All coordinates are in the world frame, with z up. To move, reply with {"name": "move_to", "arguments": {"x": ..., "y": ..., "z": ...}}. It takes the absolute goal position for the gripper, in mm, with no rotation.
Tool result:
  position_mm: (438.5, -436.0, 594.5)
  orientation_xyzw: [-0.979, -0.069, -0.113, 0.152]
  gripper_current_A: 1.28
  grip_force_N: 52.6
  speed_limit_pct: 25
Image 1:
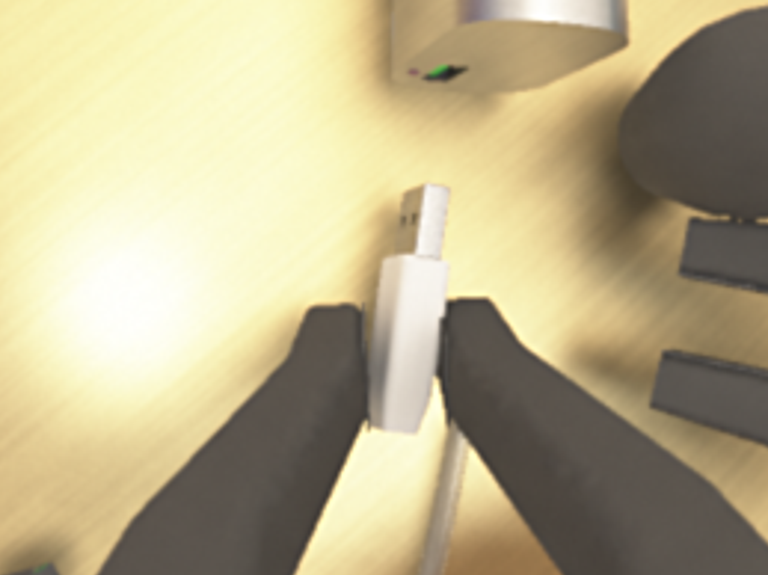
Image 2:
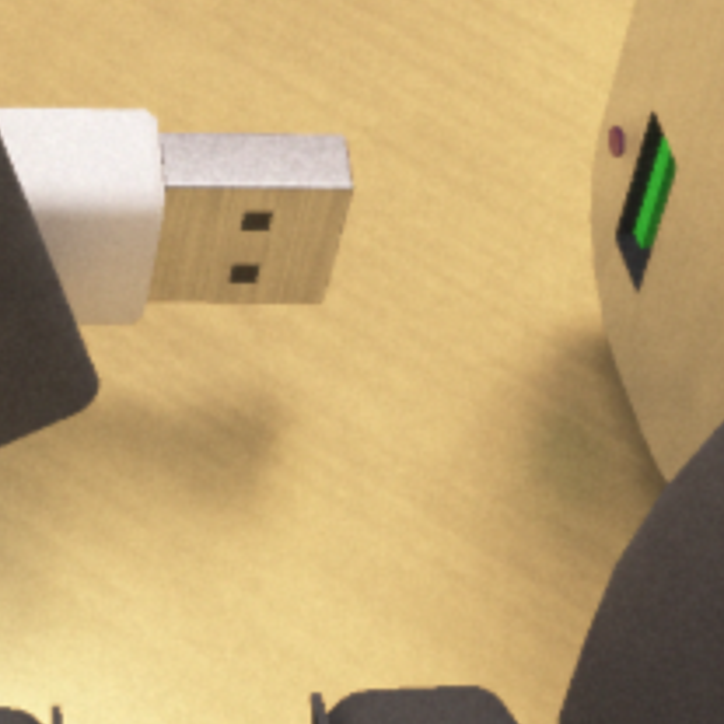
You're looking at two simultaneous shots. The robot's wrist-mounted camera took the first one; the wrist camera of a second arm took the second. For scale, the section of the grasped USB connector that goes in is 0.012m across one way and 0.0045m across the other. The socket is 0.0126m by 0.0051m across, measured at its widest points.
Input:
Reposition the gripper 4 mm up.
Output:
{"name": "move_to", "arguments": {"x": 438.5, "y": -436.0, "z": 598.5}}
